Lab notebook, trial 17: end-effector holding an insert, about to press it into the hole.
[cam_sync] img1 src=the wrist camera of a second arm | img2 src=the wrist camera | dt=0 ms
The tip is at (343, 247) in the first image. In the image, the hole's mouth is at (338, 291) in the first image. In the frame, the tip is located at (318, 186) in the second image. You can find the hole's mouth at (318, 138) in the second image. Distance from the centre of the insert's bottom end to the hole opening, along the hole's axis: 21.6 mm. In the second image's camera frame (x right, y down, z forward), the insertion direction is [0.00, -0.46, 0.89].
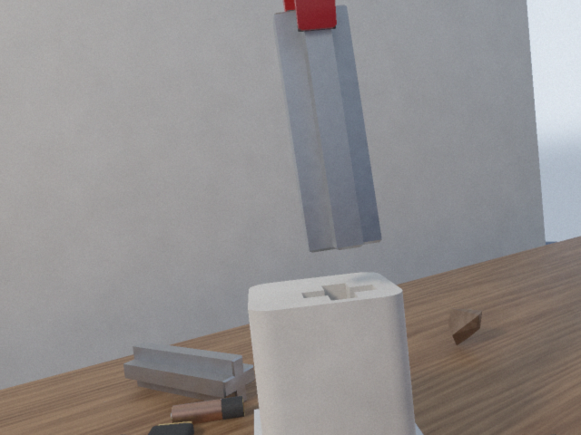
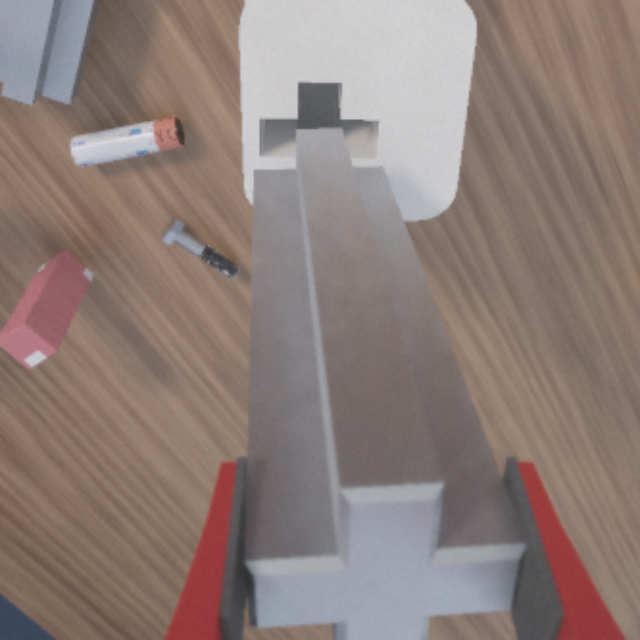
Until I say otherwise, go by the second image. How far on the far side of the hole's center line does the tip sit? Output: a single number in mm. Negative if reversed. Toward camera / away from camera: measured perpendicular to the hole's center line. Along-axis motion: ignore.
4.7
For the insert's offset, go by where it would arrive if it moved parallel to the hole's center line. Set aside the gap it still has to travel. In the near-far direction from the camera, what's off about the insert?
It's too far from the camera.
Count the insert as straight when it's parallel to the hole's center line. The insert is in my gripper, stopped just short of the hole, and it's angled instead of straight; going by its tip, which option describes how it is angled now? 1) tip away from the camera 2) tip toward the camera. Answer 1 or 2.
1
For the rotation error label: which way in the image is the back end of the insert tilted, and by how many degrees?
Right, 4°
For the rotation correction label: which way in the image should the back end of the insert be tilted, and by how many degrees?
Left, 4°
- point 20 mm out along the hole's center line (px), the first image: (334, 251)
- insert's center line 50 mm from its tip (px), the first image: (328, 146)
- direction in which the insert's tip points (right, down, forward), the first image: [0.15, 0.99, 0.00]
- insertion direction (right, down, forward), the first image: [0.11, 0.99, 0.06]
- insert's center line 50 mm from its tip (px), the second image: (335, 290)
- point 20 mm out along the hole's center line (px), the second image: (319, 168)
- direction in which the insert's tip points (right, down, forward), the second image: [-0.07, -0.42, 0.90]
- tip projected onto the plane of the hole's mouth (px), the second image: (317, 152)
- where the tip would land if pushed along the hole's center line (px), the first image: (348, 290)
